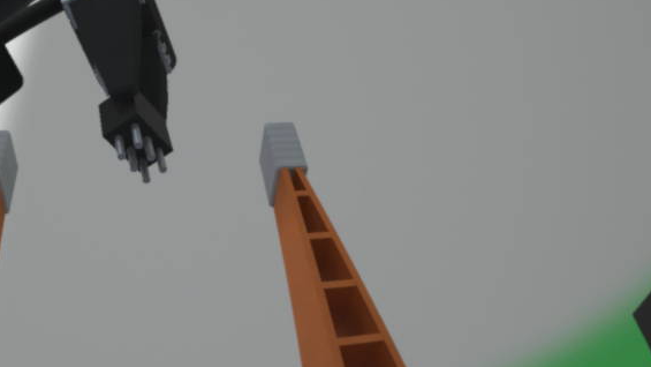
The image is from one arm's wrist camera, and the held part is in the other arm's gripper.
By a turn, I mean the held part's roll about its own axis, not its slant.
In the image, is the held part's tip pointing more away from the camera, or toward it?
toward
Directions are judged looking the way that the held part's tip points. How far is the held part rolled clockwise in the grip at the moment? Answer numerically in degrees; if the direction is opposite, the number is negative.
16.8
